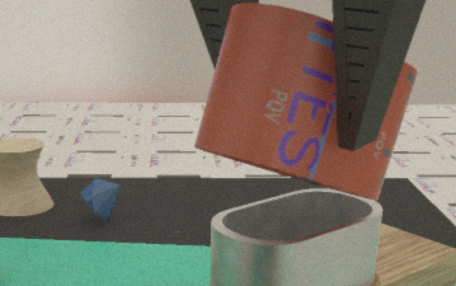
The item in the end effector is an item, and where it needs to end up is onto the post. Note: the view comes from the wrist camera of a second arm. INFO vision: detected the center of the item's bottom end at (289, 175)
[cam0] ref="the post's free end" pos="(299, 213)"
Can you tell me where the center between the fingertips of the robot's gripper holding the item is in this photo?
(299, 127)
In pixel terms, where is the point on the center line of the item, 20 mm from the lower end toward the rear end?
(312, 97)
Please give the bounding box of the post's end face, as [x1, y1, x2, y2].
[212, 188, 382, 244]
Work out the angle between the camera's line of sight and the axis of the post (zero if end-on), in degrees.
70
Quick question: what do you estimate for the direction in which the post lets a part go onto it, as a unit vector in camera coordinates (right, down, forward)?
[-0.02, 0.90, 0.43]
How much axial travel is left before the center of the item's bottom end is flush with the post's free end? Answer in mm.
11.3 mm
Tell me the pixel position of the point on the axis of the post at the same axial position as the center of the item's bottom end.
(302, 172)
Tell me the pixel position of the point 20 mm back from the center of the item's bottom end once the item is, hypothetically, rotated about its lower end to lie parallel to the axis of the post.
(294, 95)
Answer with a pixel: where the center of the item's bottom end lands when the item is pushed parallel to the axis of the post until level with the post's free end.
(286, 217)
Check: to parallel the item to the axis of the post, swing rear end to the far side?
No
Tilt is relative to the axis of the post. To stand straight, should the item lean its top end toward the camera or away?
toward
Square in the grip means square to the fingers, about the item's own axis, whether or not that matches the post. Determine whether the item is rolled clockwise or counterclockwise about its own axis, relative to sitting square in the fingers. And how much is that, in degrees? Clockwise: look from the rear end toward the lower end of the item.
1° clockwise
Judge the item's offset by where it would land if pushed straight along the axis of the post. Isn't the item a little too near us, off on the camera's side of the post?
Yes
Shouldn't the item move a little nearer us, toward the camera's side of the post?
No
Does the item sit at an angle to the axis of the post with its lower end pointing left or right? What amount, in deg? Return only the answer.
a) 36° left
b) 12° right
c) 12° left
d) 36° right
c
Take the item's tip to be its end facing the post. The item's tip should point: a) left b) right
b
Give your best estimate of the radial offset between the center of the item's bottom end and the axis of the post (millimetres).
4.7
